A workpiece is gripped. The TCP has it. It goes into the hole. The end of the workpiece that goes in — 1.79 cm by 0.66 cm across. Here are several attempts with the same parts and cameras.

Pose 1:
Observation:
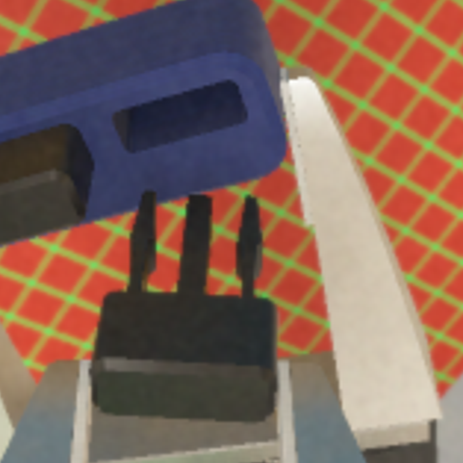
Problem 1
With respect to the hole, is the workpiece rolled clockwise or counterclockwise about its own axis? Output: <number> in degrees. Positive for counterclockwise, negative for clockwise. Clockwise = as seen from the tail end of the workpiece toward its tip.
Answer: -19

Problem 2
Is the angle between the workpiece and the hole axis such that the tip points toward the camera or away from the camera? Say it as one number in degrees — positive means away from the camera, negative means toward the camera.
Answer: -1

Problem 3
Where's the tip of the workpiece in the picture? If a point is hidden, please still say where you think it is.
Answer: (200, 211)

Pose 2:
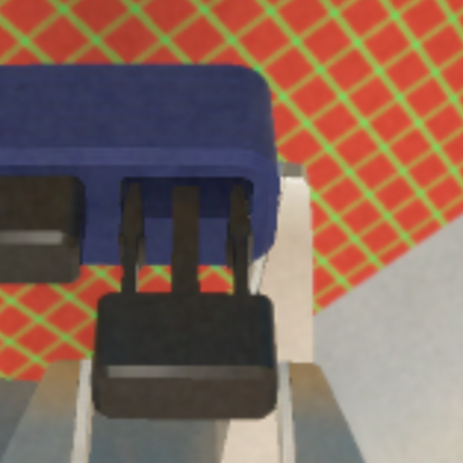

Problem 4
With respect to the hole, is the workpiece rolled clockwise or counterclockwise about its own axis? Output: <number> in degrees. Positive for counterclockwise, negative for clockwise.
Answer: 0

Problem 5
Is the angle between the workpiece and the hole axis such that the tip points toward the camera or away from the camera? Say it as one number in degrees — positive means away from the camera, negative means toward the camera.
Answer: 0

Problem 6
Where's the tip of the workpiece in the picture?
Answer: (186, 201)

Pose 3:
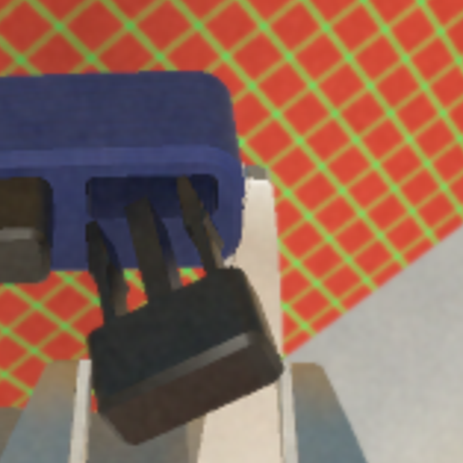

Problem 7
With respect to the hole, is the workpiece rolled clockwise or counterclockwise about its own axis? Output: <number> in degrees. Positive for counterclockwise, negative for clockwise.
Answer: 25

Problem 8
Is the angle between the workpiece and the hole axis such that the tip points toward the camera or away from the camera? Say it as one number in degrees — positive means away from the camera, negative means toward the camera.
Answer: 0

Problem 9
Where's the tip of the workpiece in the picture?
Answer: (144, 215)
